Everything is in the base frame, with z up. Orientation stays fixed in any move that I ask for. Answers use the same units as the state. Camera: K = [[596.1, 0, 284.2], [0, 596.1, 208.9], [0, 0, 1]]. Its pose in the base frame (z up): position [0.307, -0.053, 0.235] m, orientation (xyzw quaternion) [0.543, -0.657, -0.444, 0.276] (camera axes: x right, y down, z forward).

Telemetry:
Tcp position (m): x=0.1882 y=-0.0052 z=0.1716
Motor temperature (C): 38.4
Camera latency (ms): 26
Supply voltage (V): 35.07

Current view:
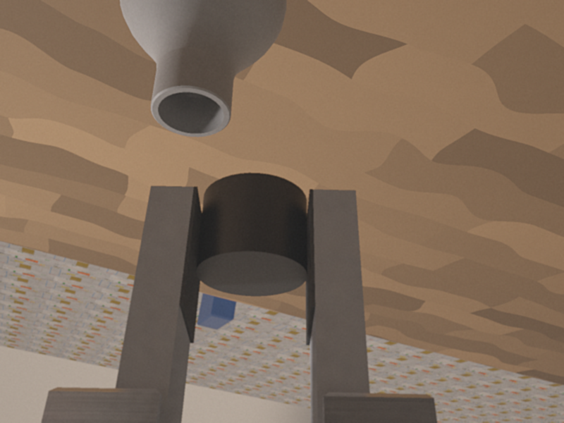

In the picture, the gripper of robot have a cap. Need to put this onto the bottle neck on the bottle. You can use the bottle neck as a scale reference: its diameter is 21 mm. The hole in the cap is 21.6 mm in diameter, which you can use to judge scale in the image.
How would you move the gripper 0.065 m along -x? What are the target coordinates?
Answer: x=0.1232 y=-0.0052 z=0.1716
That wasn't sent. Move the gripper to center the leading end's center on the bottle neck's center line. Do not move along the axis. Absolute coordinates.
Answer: x=0.1943 y=0.0116 z=0.1734
